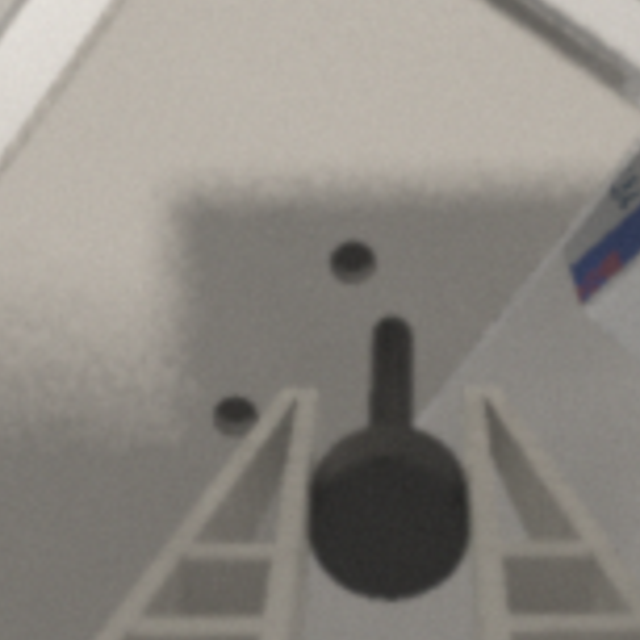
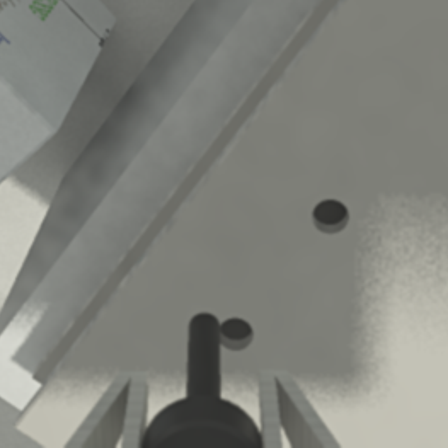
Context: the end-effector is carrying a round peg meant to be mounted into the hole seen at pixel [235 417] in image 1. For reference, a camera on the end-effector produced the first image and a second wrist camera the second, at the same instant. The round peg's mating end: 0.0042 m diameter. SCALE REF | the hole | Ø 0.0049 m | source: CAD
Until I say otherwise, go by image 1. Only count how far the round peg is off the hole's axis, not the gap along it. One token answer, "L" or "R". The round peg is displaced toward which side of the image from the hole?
R
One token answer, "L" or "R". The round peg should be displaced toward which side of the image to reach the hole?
L
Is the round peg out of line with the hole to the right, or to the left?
right
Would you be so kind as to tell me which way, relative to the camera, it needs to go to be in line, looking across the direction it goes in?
Away from the camera
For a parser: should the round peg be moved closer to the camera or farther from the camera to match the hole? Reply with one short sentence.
It should be moved farther from the camera.
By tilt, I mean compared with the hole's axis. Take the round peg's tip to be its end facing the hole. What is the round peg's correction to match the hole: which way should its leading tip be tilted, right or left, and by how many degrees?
Left, 3 degrees
